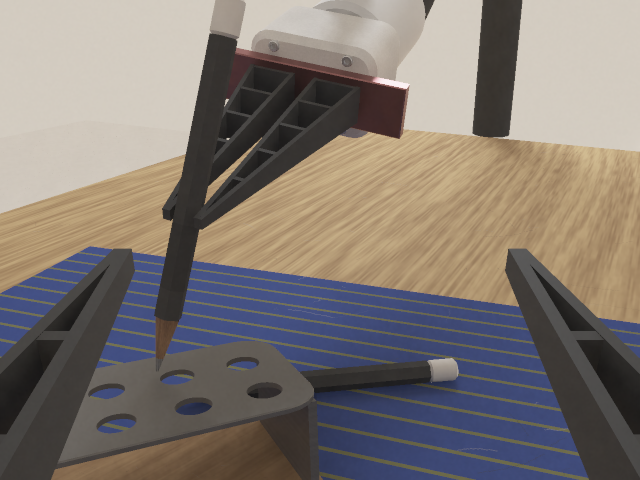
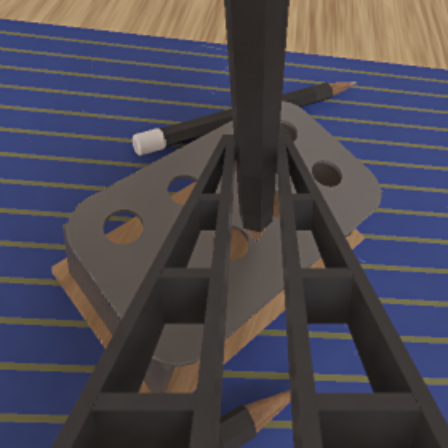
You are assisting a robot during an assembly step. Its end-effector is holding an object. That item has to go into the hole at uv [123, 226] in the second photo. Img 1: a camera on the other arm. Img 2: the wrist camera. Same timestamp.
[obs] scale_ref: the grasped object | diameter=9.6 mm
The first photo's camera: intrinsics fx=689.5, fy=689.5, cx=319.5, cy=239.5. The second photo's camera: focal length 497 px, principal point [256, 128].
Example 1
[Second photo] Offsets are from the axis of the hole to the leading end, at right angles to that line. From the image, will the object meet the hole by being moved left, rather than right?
Yes

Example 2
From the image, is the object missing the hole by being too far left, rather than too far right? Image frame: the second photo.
No

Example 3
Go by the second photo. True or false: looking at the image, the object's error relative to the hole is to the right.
True

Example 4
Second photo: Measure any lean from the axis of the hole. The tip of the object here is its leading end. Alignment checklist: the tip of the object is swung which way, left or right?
right

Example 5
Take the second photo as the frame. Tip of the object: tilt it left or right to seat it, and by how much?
Left by 11°

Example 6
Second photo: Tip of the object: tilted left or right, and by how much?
Right by 11°

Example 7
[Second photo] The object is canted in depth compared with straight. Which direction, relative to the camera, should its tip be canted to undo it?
Toward the camera

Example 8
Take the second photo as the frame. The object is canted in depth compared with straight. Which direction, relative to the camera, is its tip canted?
Away from the camera

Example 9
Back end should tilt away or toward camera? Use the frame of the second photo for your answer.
away
